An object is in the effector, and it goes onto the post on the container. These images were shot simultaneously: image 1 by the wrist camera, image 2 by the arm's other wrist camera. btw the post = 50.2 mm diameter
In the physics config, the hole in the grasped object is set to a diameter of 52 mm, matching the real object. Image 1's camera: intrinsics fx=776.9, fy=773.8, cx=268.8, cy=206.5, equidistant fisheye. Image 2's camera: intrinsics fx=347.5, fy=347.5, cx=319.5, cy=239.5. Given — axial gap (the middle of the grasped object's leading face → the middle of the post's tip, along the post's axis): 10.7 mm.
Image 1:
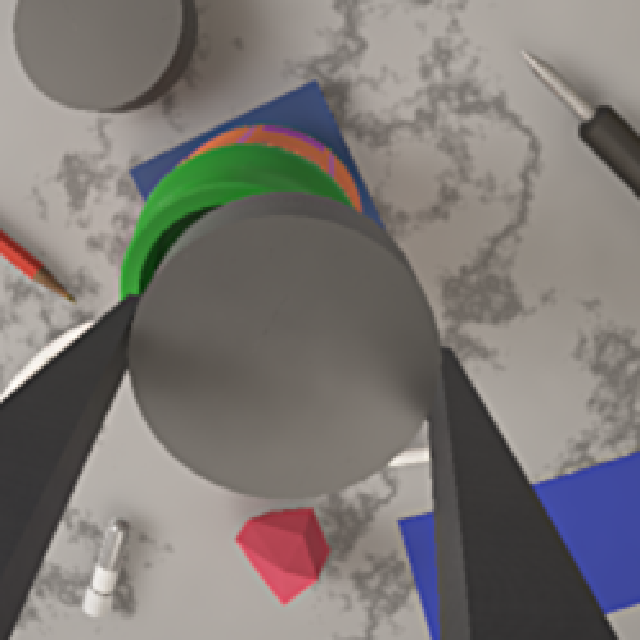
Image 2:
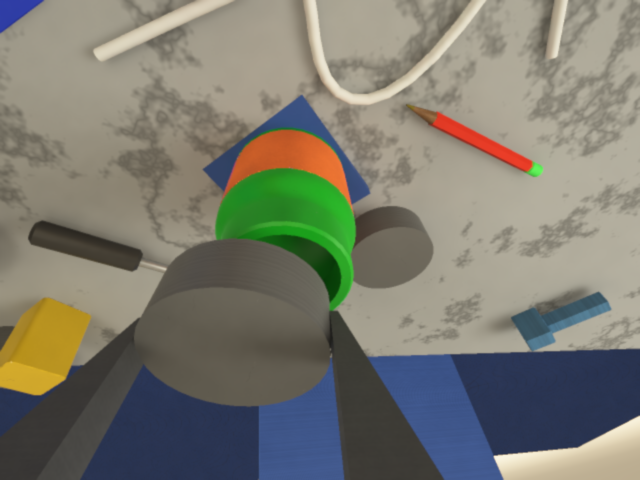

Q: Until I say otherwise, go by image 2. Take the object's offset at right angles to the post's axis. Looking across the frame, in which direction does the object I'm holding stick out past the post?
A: To the left.
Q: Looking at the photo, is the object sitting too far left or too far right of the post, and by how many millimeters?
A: Too far left, 12 mm
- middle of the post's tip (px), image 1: (233, 299)
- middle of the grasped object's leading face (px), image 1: (285, 327)
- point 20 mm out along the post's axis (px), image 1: (219, 333)
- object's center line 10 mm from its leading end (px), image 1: (285, 347)
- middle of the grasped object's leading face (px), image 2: (246, 304)
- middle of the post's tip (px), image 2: (284, 281)
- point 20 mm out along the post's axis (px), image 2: (281, 325)
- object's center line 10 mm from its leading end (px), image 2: (241, 328)
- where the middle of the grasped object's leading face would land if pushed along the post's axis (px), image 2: (250, 282)
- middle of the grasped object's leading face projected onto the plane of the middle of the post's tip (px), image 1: (289, 309)
